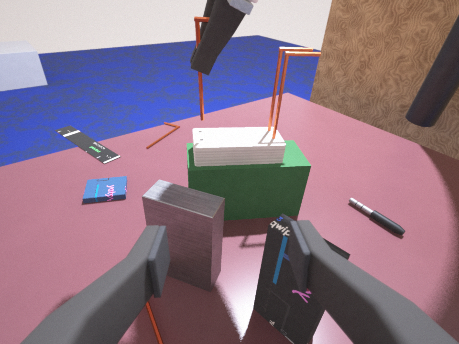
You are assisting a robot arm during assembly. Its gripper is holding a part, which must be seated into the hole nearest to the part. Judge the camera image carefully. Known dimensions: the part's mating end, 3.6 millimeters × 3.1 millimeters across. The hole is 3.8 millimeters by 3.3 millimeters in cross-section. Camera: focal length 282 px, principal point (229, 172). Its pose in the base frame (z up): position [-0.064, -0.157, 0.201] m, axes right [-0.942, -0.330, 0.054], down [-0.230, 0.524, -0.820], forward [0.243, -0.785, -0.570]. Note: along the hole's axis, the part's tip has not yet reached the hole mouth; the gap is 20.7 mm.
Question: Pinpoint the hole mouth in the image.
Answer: (201, 139)
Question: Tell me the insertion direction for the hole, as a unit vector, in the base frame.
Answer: [0.00, 0.00, -1.00]
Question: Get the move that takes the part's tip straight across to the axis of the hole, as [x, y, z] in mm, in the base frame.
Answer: [0.9, 0.5, 0.0]
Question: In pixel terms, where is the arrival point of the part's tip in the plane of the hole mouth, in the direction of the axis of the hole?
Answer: (202, 139)
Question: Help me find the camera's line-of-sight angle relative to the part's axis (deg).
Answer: 59
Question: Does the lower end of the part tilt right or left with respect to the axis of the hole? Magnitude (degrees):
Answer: 3° right
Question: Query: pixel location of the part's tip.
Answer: (202, 119)
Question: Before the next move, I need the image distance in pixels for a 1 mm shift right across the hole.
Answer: 1.0
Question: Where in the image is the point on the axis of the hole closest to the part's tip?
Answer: (201, 119)
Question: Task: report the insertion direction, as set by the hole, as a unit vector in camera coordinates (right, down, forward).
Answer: [-0.05, 0.82, 0.57]
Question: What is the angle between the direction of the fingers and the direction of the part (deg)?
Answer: 25
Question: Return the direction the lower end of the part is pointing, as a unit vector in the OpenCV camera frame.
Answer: [-0.02, 0.74, 0.67]
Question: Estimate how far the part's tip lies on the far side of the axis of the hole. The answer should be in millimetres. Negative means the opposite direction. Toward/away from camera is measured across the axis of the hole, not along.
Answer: 0.1
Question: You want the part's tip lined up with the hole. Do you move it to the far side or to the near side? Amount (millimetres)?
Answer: 0.1 mm to the near side
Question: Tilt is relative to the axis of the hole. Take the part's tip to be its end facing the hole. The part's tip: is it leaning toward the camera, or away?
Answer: away
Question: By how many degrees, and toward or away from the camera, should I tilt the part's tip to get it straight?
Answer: 7 degrees, toward the camera.
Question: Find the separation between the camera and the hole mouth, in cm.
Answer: 27.6 cm
